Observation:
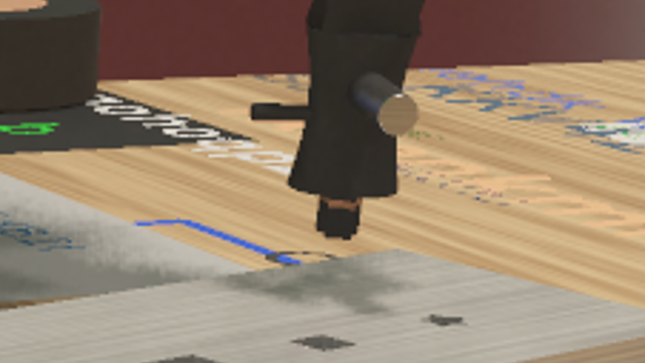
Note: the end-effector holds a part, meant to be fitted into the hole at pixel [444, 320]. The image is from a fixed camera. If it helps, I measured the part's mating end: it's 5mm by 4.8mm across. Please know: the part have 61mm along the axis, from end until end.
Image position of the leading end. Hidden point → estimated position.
(336, 234)

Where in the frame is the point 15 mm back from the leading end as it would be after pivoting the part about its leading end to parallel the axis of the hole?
(344, 106)

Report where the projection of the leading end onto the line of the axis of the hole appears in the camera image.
(448, 265)

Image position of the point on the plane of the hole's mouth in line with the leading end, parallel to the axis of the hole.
(333, 287)

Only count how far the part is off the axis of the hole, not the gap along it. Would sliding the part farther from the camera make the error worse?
Yes

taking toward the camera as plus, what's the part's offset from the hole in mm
-13.6 mm

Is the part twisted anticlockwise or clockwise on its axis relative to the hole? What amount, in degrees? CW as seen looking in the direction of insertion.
Unclear from this view: somewhere between 45 degrees clockwise and 13 degrees clockwise. I'd look again from closer, or from another side.

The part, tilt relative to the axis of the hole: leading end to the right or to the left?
Left

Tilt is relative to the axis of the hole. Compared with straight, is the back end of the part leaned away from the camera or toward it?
Toward the camera

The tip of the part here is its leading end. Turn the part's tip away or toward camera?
toward
